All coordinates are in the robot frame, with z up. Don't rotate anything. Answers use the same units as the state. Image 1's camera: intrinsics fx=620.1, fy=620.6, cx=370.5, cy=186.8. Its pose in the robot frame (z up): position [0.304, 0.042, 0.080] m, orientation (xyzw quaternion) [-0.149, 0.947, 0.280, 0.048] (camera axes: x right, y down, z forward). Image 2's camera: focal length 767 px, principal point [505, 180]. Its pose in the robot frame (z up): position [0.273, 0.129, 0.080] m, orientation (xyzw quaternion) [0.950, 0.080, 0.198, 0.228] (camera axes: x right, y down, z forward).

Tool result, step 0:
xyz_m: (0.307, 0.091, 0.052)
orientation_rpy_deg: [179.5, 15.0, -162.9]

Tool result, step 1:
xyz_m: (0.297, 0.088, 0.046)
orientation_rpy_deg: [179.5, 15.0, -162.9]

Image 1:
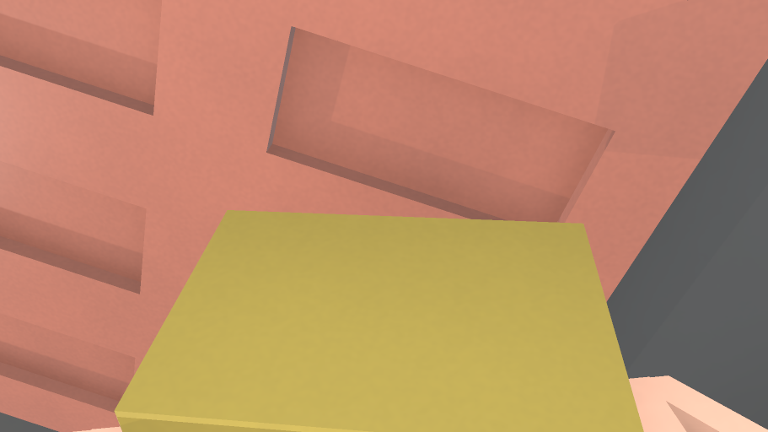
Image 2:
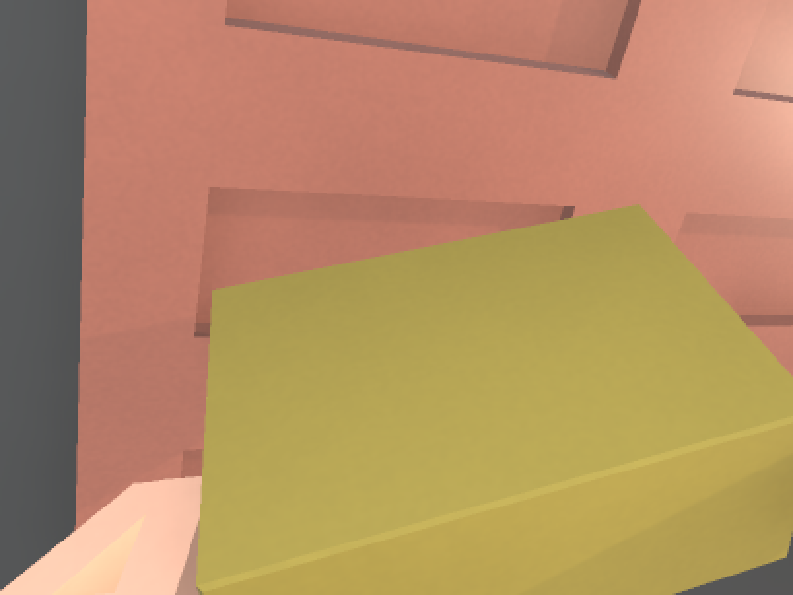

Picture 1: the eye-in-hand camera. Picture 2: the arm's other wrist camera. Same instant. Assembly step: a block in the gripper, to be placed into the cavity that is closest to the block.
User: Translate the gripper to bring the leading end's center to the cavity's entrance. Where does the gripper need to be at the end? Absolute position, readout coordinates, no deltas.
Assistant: (0.298, 0.081, 0.028)

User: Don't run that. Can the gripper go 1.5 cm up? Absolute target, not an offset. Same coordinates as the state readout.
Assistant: (0.297, 0.088, 0.061)

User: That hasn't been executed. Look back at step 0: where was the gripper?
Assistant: (0.307, 0.091, 0.052)
